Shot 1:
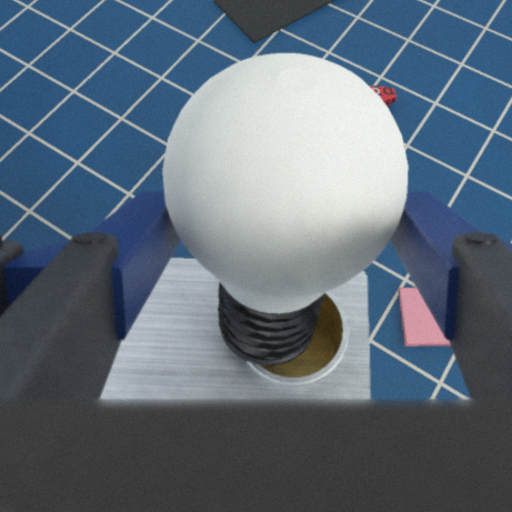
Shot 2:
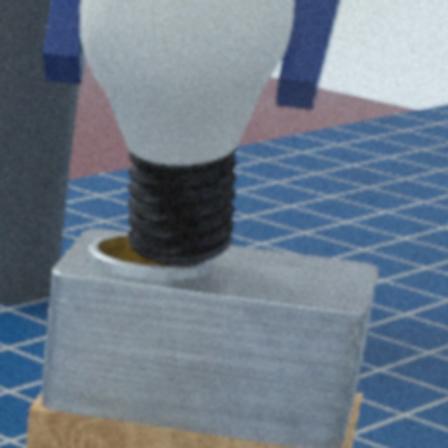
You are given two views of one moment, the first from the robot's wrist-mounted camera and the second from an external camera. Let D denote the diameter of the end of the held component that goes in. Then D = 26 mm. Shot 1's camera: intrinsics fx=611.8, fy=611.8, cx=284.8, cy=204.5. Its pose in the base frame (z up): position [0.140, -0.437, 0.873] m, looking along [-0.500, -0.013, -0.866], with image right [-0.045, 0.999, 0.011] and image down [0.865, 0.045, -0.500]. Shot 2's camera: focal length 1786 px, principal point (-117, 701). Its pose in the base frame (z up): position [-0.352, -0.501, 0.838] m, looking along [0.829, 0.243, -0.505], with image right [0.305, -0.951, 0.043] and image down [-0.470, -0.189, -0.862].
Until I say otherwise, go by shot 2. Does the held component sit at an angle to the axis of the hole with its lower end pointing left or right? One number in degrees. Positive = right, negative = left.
6

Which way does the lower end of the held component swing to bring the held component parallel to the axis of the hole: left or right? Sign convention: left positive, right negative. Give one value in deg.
6

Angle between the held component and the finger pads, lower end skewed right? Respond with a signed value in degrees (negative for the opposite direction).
5

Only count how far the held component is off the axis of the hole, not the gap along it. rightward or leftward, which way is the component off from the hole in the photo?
rightward

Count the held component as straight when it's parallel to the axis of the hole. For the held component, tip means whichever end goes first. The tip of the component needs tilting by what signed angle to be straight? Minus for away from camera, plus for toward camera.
+11°

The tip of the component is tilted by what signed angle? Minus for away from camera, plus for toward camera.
-11°

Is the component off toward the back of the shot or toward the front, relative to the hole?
Toward the front

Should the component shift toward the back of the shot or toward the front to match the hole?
Toward the back
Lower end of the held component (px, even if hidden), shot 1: (266, 323)
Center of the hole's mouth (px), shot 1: (293, 327)
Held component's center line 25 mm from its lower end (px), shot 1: (273, 267)
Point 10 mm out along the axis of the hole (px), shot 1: (293, 314)
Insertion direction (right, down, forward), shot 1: [-0.01, 0.50, 0.87]
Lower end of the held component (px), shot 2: (180, 242)
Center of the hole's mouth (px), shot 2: (150, 250)
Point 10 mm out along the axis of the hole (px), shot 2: (155, 209)
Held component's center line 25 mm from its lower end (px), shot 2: (182, 145)
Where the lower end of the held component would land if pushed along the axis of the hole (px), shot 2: (179, 253)
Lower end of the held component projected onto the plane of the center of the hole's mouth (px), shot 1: (266, 326)

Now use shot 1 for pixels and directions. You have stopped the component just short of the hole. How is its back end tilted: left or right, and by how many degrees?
Right, 4°

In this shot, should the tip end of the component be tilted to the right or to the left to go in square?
It should be tilted to the right.
